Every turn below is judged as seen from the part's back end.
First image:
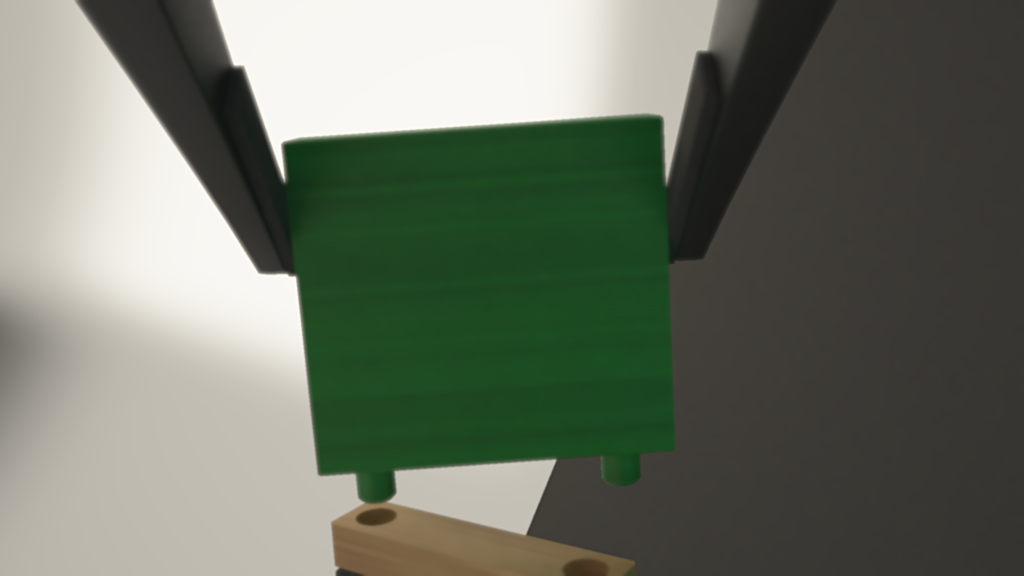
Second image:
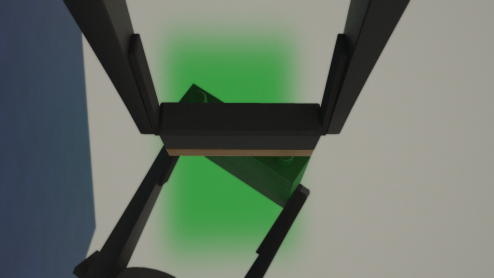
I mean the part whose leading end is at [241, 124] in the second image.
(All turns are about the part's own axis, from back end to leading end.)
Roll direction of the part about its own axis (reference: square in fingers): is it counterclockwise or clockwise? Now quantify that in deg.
0°

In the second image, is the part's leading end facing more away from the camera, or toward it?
toward
